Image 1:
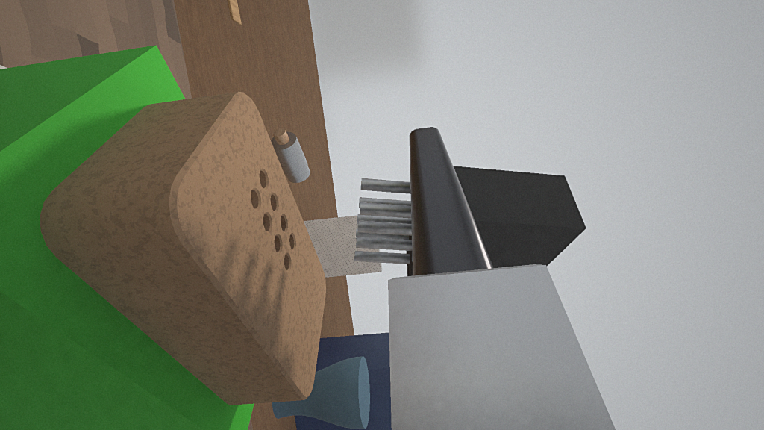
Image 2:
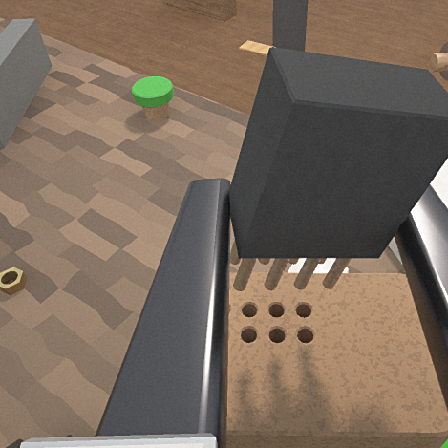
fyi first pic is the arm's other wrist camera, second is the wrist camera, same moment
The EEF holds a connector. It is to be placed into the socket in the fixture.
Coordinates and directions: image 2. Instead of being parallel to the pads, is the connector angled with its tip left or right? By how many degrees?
15° left
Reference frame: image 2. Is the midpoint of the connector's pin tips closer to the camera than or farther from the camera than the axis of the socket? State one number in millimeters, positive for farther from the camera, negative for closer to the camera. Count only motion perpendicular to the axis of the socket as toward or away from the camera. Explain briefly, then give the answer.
Image 2: tip at [281, 272], socket at [262, 322]
Image 1: tip at [357, 222], socket at [276, 222]
Let g be the gap along the axis, d the offset away from image 2's camera, and s the offset to the right in image 2
s ≈ 3.1 mm
In image 2 it looks 7.9 mm out along the axis: 0.5 g + 0.86 d - 0.03 s = 7.9
In image 1 it looks 13.8 mm out along the axis: 0.93 g + 0.29 d + 0.24 s = 13.8
Solving: g = 13.6 mm, d = 1.4 mm
So: +1.4
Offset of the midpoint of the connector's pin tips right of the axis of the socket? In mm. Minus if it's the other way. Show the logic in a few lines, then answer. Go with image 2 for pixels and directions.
Tip at [281, 272], socket at [262, 322]
Gap along the axis ≈ 13.7 mm
Pushed straight in, it lands at [279, 316]
Its miss has a component of 16.8 px right
Scale that way ≈ 5.43 px/mm
Offset = 16.8 / 5.43 = 3.1 mm
So: +3.1
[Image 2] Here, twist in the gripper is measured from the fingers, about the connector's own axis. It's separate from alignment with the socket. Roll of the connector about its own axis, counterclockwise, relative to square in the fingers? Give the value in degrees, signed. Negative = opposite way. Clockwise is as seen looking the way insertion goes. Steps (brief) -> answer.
Across its tip, its midline runs from [232, 272] to [327, 271]
Square in the fingers, that would run from [231, 265] to [329, 278]
So it's rolled about 10° counterclockwise
So: +10
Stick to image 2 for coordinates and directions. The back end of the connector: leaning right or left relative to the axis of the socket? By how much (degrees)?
15° right
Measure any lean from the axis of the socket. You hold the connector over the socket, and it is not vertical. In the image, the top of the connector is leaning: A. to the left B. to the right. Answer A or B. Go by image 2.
B
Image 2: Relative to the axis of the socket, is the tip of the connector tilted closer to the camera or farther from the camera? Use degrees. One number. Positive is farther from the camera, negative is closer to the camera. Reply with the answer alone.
-1
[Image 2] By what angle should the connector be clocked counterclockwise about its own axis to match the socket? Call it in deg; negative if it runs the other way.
-12
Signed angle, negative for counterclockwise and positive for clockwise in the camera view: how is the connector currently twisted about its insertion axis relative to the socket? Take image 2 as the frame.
-12°
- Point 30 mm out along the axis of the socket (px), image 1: [449, 203]
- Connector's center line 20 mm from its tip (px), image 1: [465, 229]
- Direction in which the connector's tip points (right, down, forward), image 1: [-0.99, -0.07, -0.11]
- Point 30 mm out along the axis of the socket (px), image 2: [261, 208]
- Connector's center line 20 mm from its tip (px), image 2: [322, 184]
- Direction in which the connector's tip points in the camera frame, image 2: [-0.24, 0.71, 0.67]
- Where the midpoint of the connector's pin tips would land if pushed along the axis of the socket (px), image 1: [283, 230]
